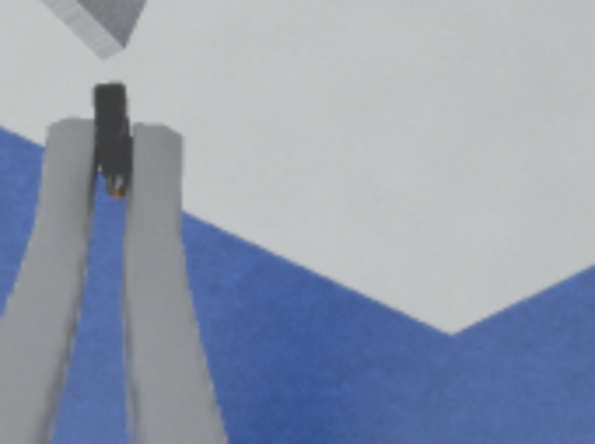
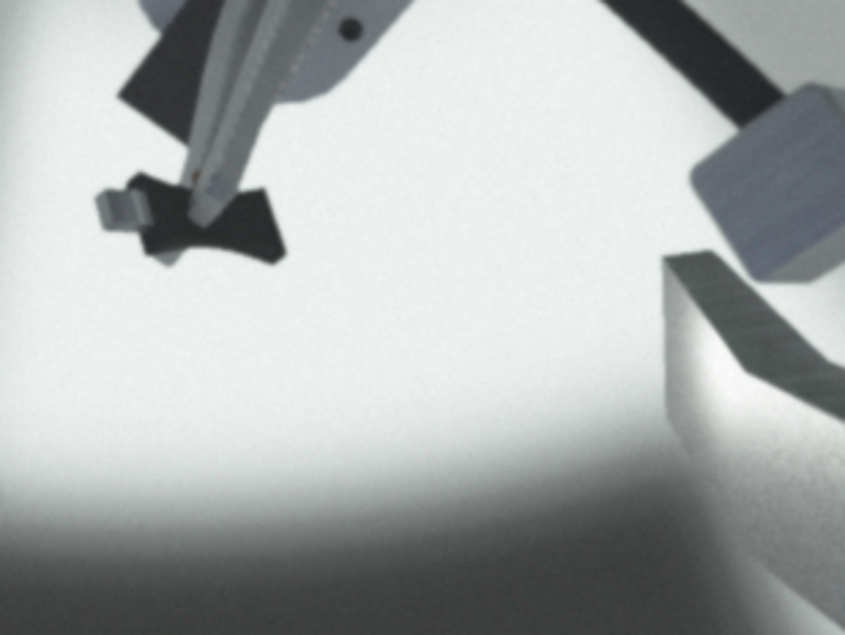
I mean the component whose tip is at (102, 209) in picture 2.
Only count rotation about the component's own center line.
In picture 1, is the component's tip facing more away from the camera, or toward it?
away
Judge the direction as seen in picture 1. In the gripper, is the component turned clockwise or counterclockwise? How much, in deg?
counterclockwise, 10°
